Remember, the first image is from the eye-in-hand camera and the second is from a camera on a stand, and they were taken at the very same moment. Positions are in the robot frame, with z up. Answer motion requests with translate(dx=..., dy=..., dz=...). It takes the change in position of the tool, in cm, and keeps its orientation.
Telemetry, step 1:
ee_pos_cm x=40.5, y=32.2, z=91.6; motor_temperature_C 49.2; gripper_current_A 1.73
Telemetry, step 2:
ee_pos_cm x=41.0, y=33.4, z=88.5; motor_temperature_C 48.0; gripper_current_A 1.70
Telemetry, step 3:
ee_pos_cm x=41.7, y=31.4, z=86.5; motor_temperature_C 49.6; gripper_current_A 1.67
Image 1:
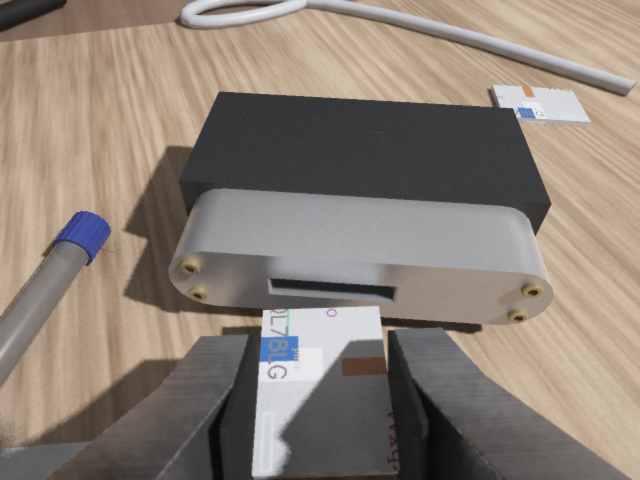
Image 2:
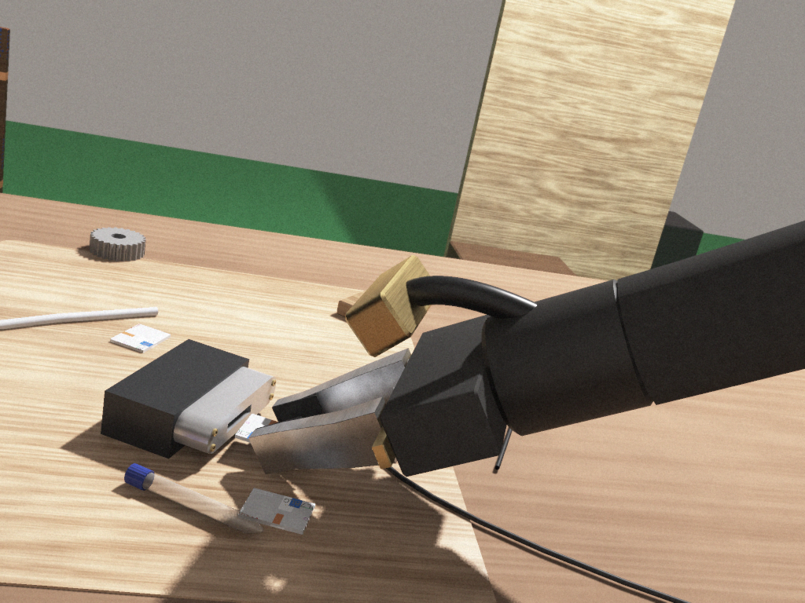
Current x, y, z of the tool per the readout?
x=41.7, y=31.4, z=86.5

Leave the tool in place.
translate(dx=0.0, dy=0.0, dz=0.0)

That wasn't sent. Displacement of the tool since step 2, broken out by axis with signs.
x=0.7, y=-2.0, z=-2.0
